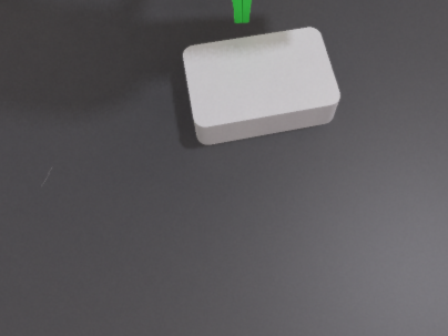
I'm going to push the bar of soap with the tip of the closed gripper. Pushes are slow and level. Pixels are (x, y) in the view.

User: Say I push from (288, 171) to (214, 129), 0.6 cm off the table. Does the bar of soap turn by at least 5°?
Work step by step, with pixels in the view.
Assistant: In the view, it goes mostly left.
The center of mass is at (259, 84). Projected to the push's height, it's at (259, 89).
The push's line passes below the center of mass.
Pushing left, below the center of mass, turns it clockwise.
Answer: Yes
